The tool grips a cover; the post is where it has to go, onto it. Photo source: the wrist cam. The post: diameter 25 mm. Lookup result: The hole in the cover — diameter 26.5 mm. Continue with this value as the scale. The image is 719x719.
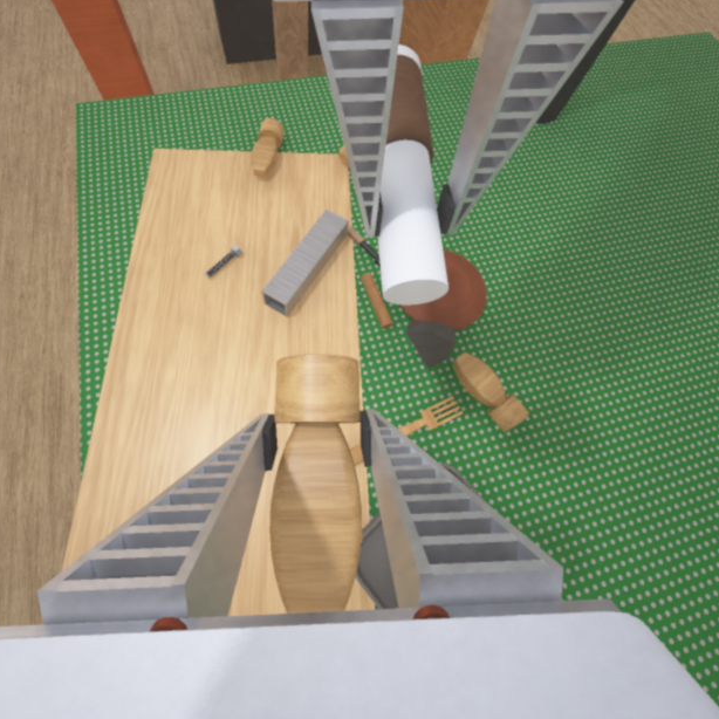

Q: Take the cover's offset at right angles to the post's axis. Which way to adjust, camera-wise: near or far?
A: Far.

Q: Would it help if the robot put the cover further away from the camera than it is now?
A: Yes

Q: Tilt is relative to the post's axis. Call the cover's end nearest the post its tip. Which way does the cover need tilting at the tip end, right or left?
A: Left

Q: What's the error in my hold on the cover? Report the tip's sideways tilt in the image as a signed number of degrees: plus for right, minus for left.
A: 2°

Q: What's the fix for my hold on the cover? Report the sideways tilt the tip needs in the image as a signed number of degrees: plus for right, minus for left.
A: -2°

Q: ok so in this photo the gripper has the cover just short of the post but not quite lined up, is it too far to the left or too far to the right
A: too far to the left

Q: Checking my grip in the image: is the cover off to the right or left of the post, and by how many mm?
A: Left, 38.0 mm

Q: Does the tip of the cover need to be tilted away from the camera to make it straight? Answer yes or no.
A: yes
